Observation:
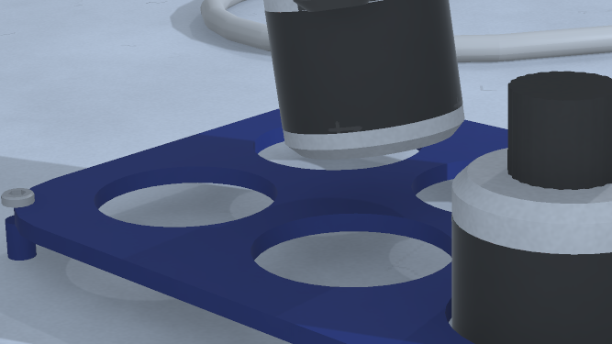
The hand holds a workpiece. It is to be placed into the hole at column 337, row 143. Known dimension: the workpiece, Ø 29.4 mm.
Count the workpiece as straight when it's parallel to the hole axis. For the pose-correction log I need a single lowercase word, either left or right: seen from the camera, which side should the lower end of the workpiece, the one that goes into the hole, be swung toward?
left

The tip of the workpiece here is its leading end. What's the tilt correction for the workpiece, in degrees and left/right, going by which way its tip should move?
7° left

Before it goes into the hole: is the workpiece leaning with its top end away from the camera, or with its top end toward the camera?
away

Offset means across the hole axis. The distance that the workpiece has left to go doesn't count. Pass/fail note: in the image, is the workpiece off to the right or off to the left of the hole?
Off to the right

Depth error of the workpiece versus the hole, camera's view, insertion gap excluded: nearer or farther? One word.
nearer

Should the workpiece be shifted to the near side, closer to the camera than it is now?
No
